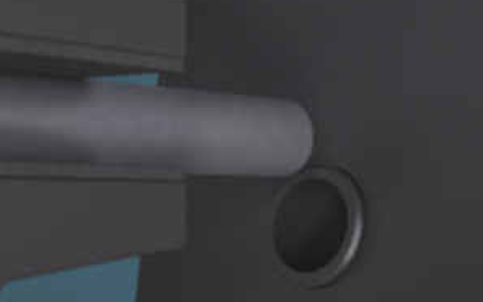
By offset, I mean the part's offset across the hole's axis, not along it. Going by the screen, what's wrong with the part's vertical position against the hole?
It's high
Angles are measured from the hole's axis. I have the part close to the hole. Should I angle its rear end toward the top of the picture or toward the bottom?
Top
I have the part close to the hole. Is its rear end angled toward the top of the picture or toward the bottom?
Bottom
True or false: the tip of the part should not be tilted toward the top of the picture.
True
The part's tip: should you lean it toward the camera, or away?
toward
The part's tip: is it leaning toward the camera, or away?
away
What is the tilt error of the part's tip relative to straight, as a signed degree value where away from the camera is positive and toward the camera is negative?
+2°
